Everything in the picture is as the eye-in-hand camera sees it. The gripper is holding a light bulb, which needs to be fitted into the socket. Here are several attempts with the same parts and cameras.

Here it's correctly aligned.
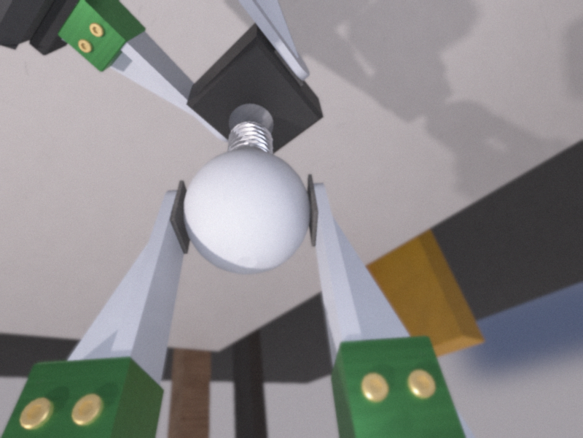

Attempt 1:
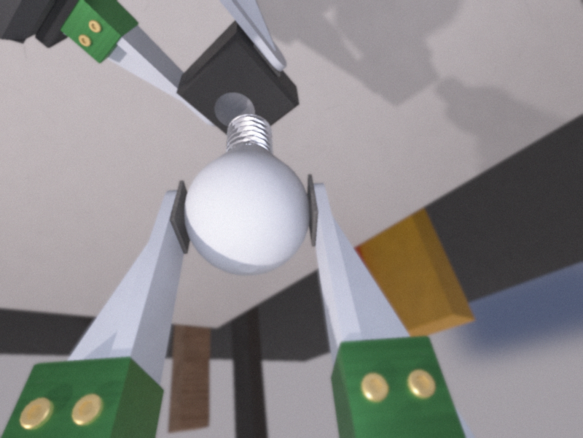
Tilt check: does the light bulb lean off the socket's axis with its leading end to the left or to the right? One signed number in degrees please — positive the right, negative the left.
-1

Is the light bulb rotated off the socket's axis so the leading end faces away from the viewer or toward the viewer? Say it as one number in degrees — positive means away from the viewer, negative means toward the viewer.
-3

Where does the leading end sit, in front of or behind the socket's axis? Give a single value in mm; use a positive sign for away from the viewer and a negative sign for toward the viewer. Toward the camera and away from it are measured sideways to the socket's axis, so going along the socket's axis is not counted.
-10.8
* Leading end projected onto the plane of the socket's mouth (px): (251,90)
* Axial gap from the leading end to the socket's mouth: 29.8 mm

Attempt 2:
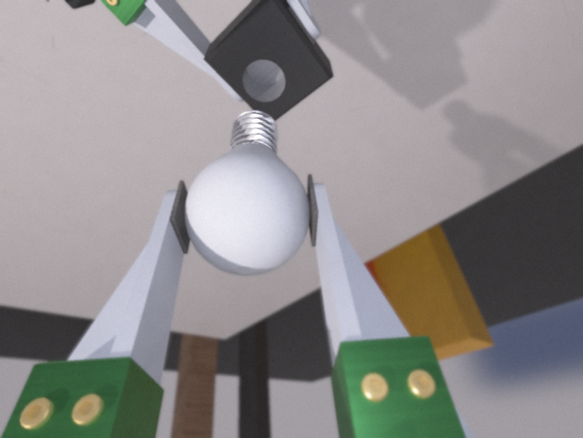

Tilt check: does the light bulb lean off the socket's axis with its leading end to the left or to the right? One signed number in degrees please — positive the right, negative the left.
-1

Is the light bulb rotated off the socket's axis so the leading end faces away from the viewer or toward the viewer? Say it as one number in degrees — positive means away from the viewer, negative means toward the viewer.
-9

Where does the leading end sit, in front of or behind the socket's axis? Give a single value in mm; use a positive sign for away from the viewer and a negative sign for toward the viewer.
4.1
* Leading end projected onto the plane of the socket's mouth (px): (259,90)
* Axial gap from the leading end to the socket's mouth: 29.7 mm

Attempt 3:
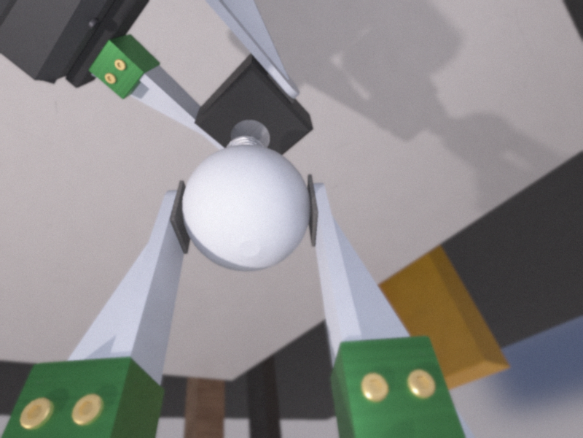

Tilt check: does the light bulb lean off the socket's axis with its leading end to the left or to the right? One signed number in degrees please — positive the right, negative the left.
-3

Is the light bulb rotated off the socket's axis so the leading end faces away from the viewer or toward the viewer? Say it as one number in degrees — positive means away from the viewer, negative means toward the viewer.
7

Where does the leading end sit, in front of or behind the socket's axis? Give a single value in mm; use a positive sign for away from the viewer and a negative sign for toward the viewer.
-5.6
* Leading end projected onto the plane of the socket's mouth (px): (248,126)
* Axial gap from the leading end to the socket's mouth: 24.7 mm

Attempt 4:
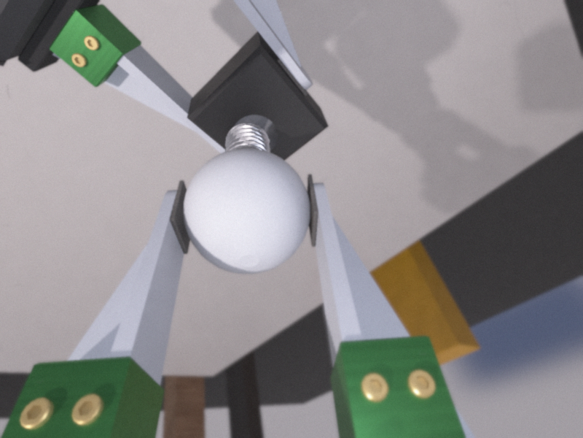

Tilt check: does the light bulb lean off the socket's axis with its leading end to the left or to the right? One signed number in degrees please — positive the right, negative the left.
2

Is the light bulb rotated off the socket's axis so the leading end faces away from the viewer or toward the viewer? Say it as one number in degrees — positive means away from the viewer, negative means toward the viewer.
-2

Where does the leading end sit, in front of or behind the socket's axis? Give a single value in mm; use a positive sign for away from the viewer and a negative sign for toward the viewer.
0.2
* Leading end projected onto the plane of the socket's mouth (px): (247,137)
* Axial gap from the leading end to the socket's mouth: 2.9 mm

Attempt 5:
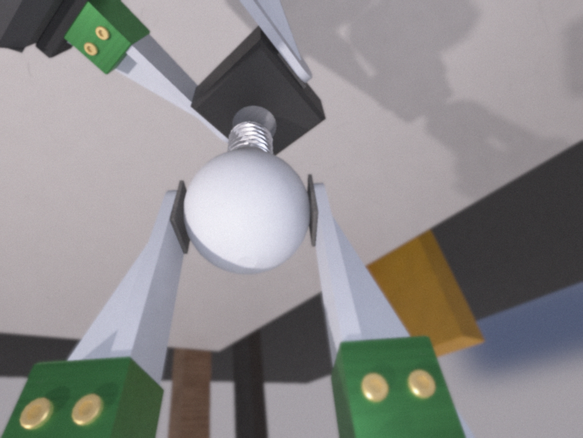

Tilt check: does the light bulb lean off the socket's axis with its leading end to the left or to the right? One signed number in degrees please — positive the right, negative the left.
0

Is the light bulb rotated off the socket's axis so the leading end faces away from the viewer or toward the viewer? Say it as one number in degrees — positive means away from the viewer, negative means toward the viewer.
0

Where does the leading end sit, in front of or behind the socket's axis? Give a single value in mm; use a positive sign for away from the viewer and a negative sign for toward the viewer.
-1.1
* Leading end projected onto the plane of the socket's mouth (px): (251,123)
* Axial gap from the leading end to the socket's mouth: 11.3 mm

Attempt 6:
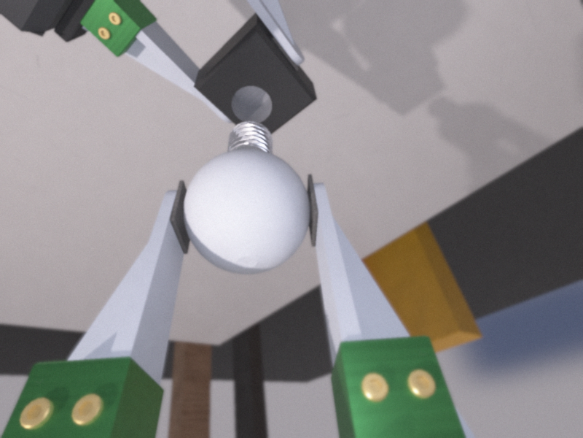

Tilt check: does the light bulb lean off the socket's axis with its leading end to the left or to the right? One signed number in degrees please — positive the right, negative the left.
0

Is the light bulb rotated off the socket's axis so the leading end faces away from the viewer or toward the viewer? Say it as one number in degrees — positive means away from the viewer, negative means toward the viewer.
0

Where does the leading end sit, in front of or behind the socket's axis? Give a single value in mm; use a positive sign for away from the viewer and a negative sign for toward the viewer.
-1.8
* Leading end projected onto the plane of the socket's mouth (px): (252,101)
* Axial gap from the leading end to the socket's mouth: 29.8 mm

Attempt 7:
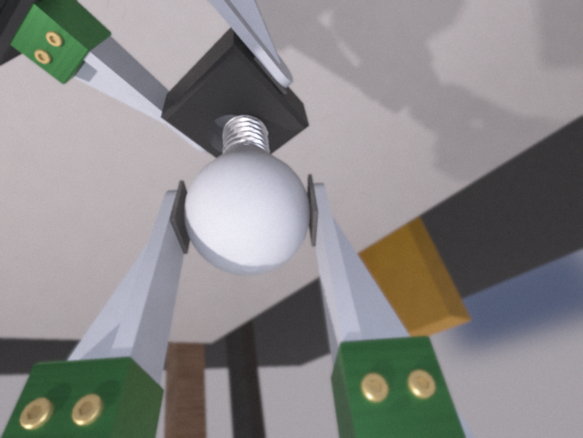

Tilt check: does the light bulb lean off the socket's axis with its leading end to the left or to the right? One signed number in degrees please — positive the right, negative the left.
0

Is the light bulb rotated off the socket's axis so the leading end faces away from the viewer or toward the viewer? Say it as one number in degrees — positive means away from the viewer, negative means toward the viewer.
-3

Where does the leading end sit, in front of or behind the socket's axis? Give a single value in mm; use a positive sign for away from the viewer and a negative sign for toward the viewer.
-2.1
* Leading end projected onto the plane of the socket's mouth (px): (245,131)
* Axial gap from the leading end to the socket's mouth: 0.6 mm
